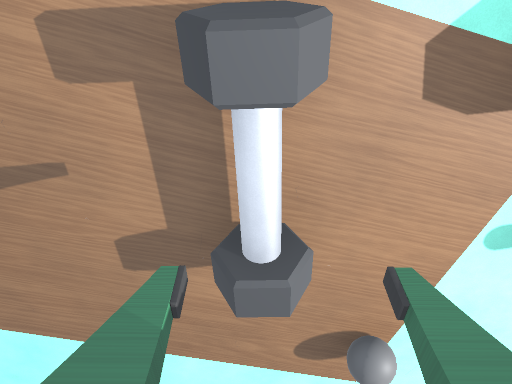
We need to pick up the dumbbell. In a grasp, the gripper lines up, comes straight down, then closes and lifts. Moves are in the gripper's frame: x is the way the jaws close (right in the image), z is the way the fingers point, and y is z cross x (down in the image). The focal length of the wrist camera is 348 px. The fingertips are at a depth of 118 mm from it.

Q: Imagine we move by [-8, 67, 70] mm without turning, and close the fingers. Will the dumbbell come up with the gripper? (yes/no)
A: no

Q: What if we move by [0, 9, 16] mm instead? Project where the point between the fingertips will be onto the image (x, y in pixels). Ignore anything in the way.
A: [281, 257]

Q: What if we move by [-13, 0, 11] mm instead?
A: [247, 250]
